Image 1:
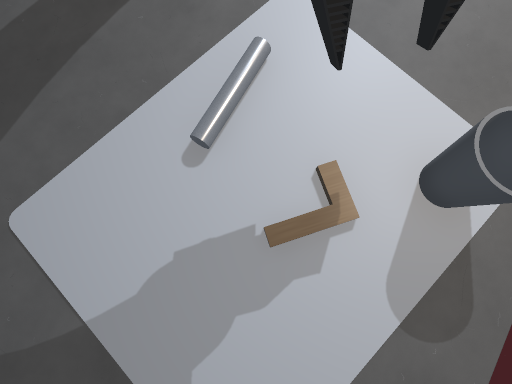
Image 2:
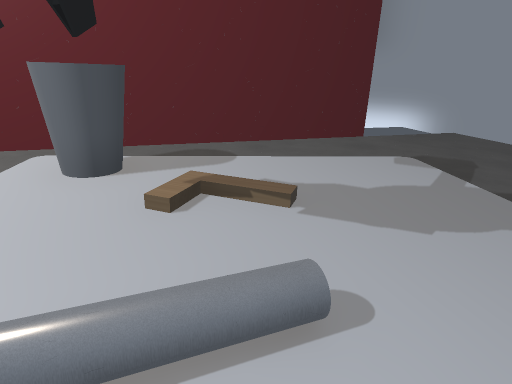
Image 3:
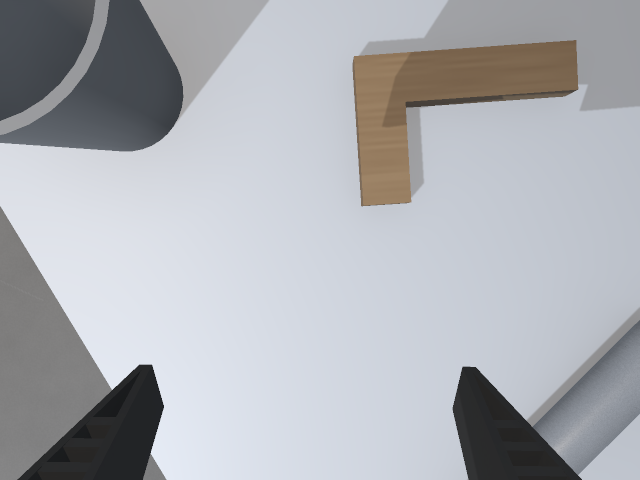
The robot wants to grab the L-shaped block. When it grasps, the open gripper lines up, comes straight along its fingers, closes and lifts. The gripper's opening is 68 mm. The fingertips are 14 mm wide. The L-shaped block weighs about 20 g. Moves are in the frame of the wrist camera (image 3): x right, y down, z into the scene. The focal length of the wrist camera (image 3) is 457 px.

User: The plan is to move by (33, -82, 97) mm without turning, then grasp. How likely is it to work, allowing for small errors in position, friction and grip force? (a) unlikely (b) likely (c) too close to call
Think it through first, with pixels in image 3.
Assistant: Open fingertips: (311, 128) and (466, 128)
Their height above the table: 11 mm
Way in: clear.
The fingers overlap it by 4 mm from their tips.
Width at the pads: 21 mm
Once gripped, the pads press on it about 5° from head-on.
Weight: about 20 g
Center of mass: (437, 101)
The pads can hold that.
Answer: b

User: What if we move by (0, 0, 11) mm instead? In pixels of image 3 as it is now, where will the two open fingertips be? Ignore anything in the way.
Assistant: (174, 374) and (443, 375)

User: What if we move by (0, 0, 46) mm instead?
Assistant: (207, 341) and (415, 343)

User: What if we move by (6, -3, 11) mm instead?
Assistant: (196, 362) and (467, 364)
